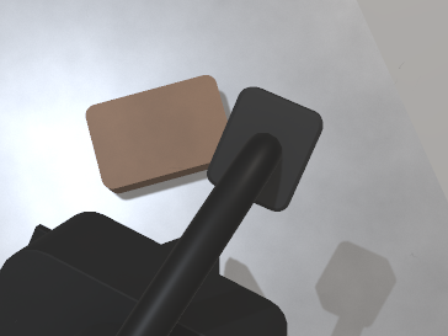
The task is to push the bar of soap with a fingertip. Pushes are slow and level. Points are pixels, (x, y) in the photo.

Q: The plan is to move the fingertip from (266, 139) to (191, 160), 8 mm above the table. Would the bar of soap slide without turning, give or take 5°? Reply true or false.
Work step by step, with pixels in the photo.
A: In the photo, it goes mostly left.
The center of mass is at (161, 135).
The push's line passes below the center of mass.
Pushing left, below the center of mass, turns it clockwise.
Answer: false
